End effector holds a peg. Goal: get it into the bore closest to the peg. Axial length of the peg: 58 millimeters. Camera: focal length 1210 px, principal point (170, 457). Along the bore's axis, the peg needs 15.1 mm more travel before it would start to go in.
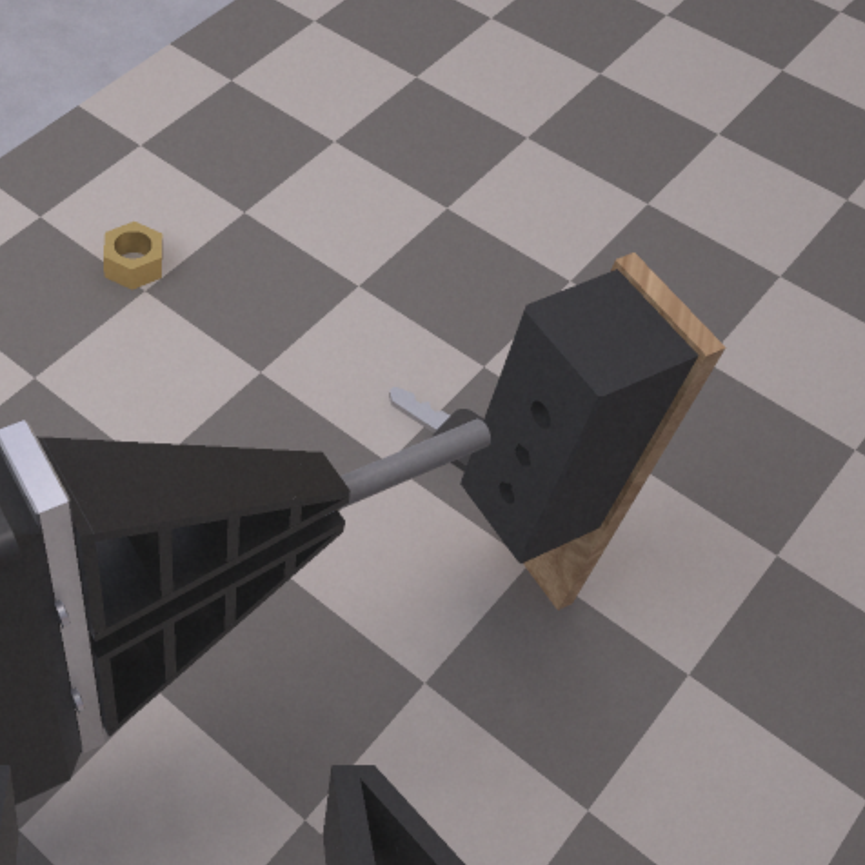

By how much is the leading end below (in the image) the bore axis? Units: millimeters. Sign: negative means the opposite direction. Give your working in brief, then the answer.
Leading end at (481, 432), bore at (540, 414)
Gap along the axis ≈ 15.1 mm
Pushed straight in, it lands at (539, 408)
Its miss has a component of 6.4 px toward the top of the picture
Scale that way ≈ 4.6 px/mm
Offset = 6.4 / 4.6 = 1.4 mm
=> -1.4
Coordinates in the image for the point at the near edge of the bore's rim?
(548, 411)
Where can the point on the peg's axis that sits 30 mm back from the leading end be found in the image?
(363, 483)
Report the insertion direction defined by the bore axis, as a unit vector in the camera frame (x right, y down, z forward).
[0.90, -0.36, 0.25]
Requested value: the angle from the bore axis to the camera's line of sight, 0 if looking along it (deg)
59 degrees
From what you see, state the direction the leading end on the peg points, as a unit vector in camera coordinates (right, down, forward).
[0.89, -0.35, 0.28]
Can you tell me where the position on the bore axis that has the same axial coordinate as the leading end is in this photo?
(483, 439)
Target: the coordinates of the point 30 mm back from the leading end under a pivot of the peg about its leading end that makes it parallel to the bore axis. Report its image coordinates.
(361, 483)
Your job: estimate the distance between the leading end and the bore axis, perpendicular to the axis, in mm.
1.5 mm
